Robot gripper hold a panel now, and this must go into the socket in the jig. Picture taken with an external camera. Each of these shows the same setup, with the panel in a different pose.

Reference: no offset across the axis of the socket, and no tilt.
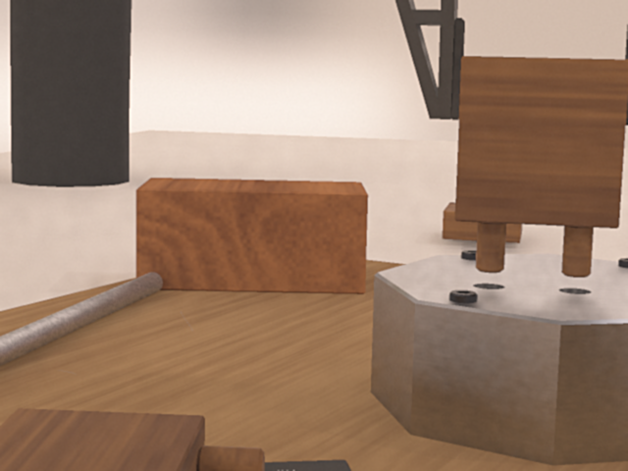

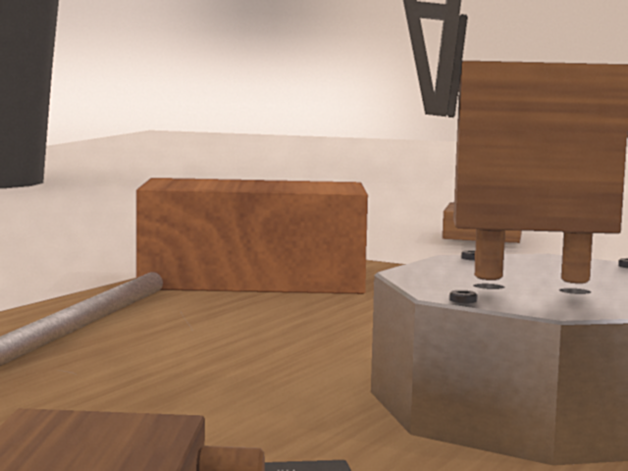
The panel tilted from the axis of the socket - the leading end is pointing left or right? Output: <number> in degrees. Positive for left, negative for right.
0

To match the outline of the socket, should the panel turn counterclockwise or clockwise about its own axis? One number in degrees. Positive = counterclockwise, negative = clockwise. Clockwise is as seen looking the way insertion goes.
-5

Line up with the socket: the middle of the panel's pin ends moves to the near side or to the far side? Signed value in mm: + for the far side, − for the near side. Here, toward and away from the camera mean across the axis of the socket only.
3

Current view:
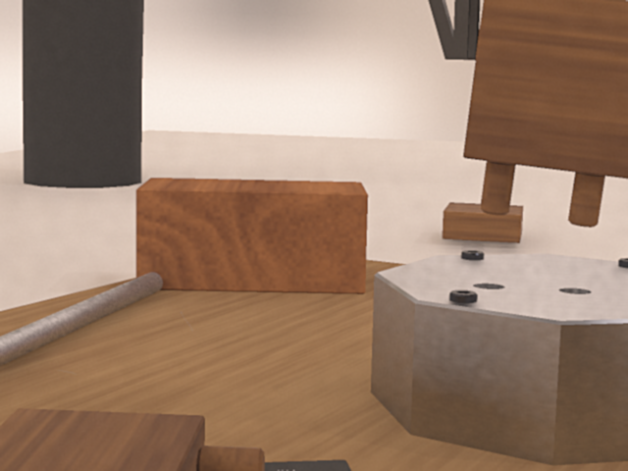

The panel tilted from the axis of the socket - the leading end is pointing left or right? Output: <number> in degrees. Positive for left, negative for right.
5

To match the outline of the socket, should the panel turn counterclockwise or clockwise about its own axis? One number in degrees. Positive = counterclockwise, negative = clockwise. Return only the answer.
1

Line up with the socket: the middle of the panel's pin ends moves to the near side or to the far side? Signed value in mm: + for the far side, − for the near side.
5

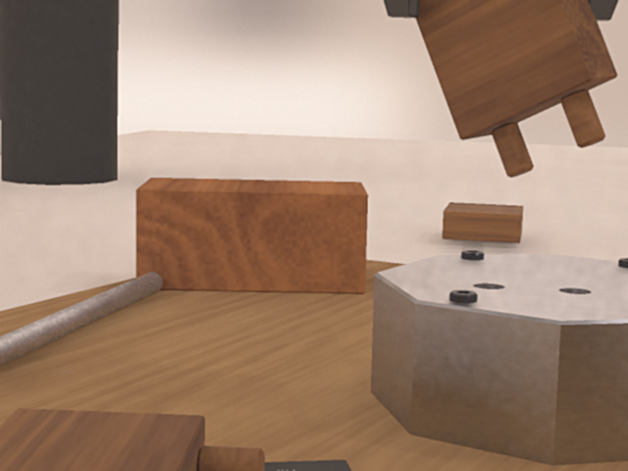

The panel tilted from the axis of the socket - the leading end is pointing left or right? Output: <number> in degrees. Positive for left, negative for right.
-23

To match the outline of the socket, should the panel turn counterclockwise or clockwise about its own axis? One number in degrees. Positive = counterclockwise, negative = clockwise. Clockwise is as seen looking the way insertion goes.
31

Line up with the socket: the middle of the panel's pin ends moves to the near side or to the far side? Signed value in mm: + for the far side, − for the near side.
-2

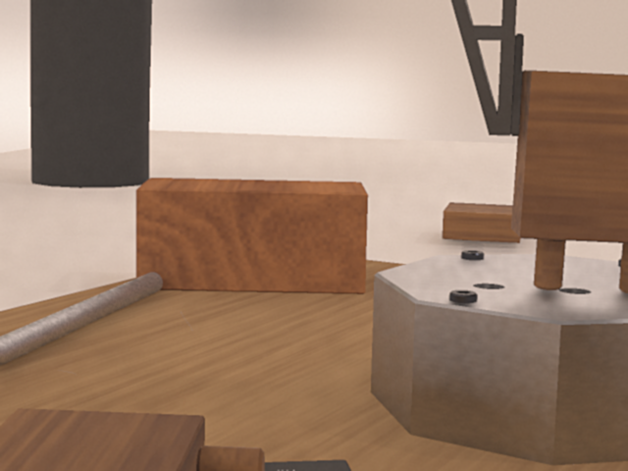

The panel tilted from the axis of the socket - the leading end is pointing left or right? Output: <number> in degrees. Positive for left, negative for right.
1

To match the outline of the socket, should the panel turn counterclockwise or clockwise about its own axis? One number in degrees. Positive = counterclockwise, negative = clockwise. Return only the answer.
-9

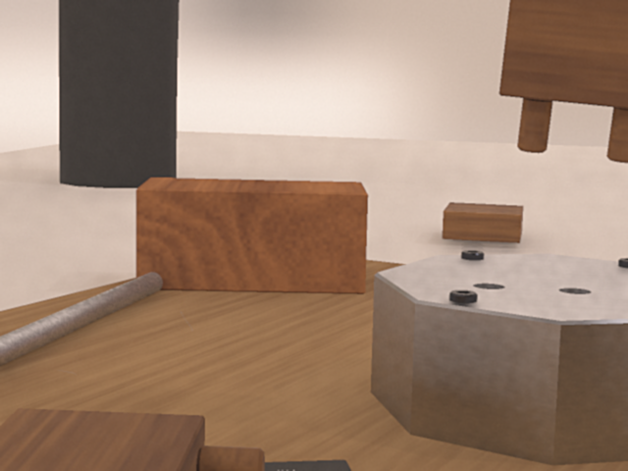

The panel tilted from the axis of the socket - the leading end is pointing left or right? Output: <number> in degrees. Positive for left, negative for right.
4

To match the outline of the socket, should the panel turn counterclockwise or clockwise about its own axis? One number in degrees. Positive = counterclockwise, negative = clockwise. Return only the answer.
3

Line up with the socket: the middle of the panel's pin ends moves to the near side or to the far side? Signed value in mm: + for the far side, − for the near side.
4

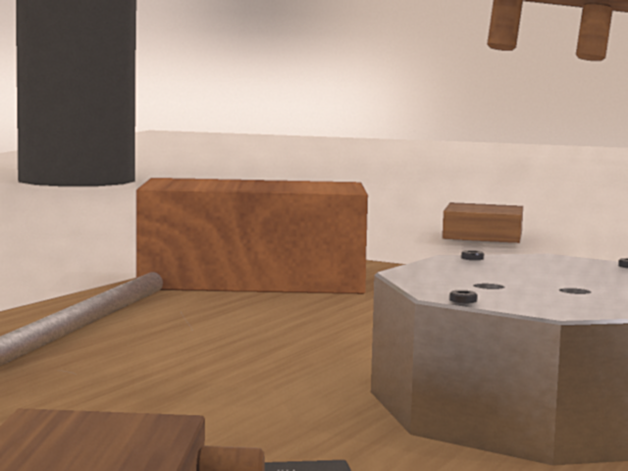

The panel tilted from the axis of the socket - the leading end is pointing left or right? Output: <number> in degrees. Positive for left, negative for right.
5

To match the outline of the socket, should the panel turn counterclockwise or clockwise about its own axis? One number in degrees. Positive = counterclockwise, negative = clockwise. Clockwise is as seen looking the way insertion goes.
0

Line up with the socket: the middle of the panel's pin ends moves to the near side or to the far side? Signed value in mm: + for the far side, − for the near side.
2

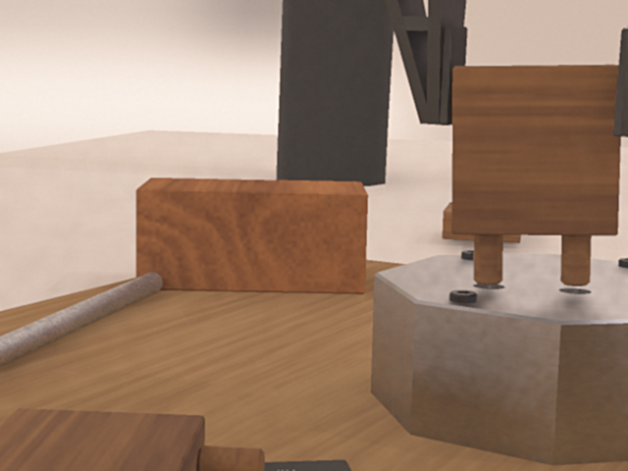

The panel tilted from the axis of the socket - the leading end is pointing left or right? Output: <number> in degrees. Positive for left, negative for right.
-2

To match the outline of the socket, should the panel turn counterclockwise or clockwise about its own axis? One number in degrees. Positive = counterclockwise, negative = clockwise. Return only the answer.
-2

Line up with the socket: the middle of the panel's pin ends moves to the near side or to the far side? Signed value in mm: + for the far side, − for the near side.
3
